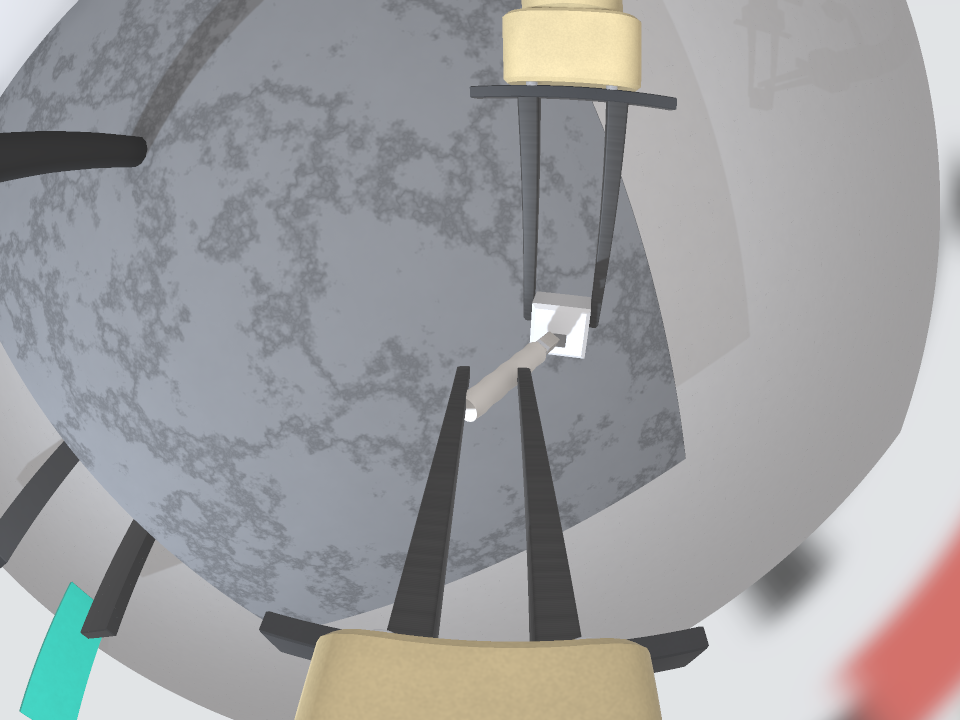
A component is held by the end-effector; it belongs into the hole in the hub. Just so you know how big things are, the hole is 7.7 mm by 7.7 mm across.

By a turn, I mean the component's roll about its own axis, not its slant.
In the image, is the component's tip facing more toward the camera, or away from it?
Away
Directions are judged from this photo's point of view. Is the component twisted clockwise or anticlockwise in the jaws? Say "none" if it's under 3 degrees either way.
Clockwise
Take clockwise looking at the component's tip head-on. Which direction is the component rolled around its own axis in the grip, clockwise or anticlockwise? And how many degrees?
Anticlockwise, 25 degrees
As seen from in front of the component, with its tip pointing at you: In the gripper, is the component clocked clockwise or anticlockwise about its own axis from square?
Anticlockwise
